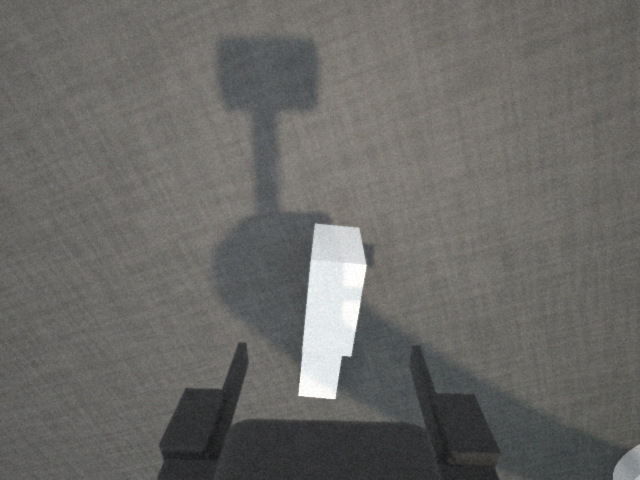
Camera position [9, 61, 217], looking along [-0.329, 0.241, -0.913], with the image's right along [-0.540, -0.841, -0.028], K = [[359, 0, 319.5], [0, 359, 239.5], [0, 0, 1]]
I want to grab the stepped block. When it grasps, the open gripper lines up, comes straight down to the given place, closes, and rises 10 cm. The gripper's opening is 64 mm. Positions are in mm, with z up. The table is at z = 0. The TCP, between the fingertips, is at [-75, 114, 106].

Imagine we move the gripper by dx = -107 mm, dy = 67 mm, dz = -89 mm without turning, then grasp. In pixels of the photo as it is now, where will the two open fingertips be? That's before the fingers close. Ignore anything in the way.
[287, 401] and [371, 402]

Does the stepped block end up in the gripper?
No.

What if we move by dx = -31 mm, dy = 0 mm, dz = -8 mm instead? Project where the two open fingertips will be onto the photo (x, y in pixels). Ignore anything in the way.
[294, 385] and [438, 388]

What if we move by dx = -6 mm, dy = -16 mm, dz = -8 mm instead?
[293, 332] and [449, 334]

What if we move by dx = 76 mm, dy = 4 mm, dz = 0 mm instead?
[100, 202] and [293, 203]

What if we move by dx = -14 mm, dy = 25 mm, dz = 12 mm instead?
[213, 421] and [374, 425]
